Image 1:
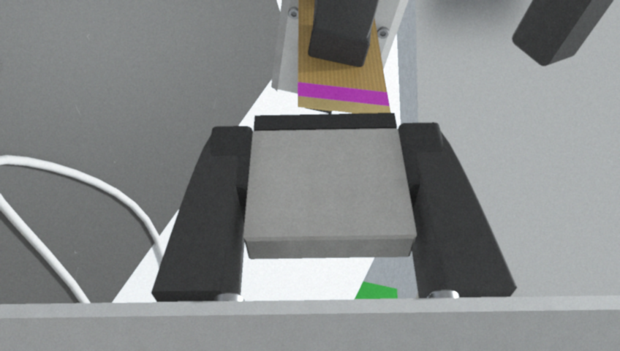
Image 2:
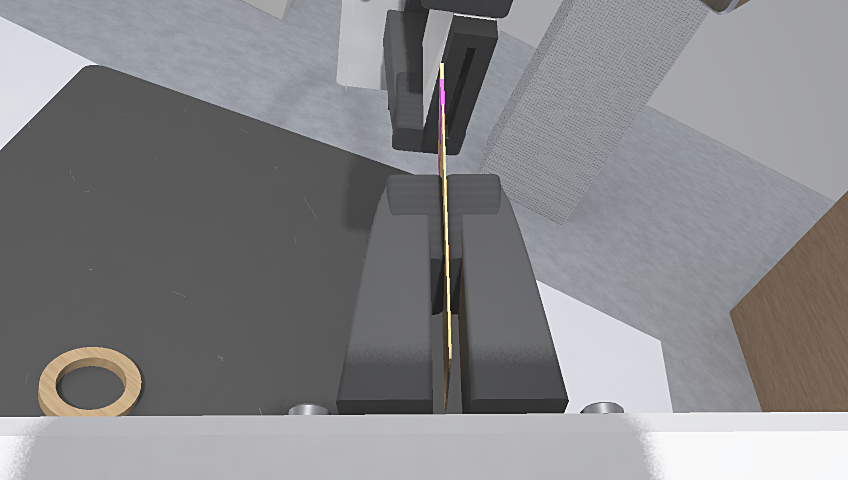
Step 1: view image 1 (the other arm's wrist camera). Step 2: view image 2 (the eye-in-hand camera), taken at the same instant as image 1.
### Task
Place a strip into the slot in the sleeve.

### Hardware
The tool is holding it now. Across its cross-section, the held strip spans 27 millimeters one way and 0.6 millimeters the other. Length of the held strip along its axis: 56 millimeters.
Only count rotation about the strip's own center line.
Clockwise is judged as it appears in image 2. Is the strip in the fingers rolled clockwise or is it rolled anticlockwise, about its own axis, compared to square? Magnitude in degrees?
0°

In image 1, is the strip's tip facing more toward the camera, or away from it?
toward
